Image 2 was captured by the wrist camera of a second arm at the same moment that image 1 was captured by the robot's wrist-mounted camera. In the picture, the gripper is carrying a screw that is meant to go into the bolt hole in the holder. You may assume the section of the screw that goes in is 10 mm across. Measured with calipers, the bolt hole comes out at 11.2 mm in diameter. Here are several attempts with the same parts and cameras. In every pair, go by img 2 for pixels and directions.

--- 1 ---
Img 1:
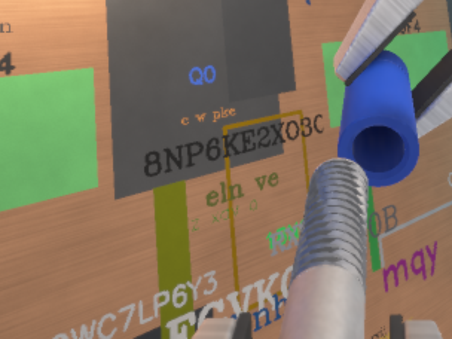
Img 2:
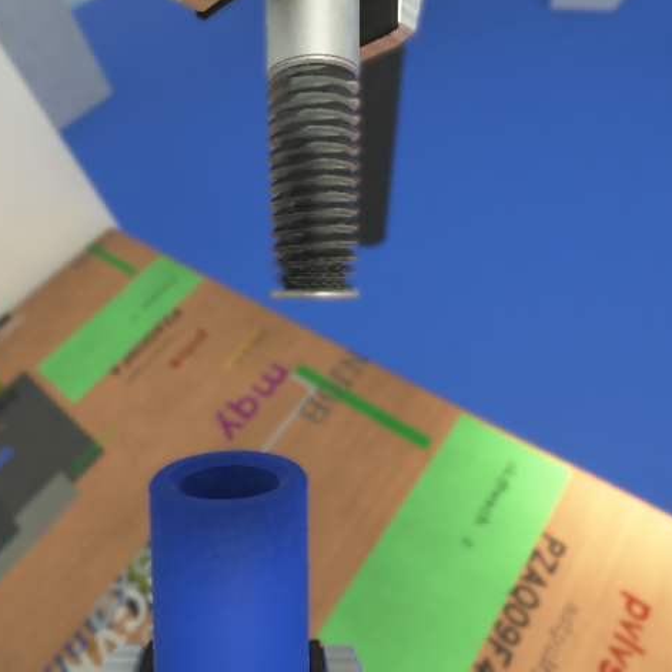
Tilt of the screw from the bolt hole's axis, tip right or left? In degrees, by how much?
0.0 deg

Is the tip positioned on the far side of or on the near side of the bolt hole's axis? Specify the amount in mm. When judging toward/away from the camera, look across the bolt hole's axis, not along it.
0.3 mm to the near side

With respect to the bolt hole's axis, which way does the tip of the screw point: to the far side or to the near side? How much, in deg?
0.0 deg

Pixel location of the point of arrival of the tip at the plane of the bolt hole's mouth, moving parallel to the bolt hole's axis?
[315, 473]

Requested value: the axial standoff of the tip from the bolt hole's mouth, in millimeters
19.5

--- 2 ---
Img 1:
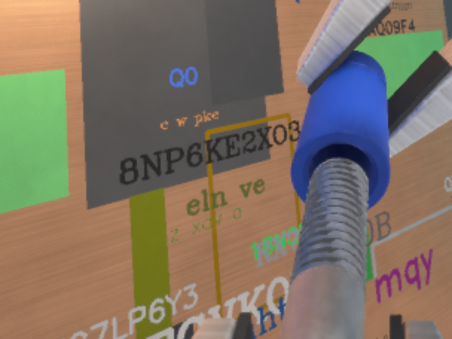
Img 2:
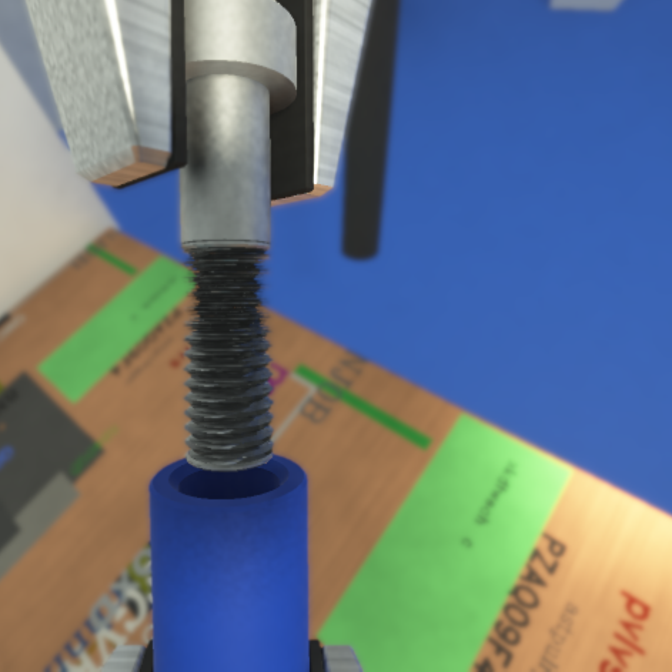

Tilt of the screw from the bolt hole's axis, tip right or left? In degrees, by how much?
0.0 deg

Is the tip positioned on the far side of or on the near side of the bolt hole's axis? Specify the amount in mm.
0.1 mm to the near side

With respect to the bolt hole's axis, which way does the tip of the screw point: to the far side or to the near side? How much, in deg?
0.0 deg

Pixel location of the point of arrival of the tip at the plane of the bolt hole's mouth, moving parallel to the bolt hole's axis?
[230, 474]

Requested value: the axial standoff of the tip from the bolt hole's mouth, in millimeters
2.0

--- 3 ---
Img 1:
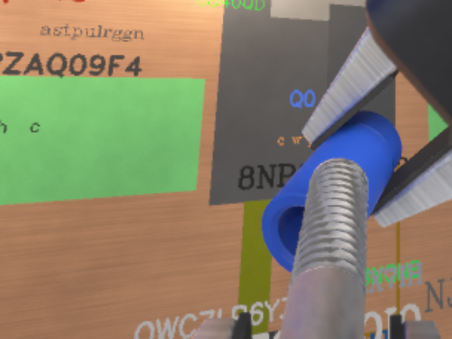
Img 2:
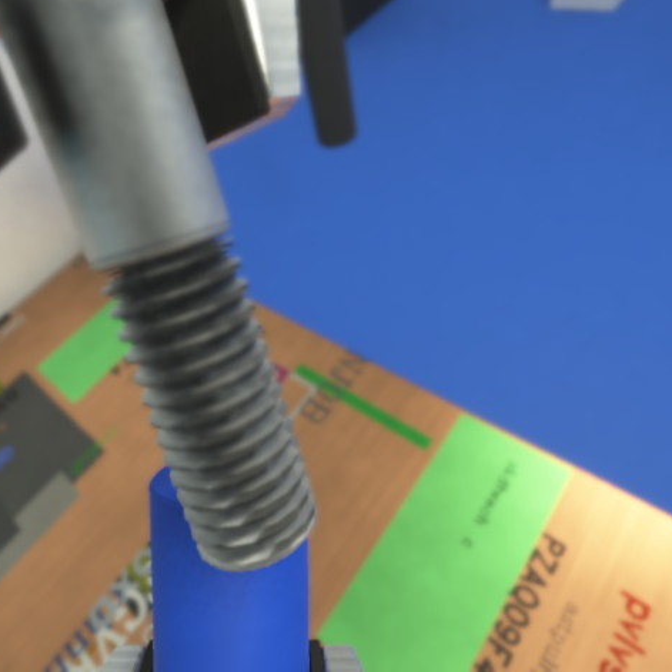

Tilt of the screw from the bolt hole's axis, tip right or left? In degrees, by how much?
16.3 deg right

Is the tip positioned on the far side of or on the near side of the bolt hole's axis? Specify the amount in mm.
15.8 mm to the near side

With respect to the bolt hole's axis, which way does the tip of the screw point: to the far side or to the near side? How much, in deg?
9.7 deg to the far side

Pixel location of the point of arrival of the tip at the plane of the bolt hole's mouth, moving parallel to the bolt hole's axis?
[259, 546]

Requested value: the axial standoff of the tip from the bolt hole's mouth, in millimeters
1.6
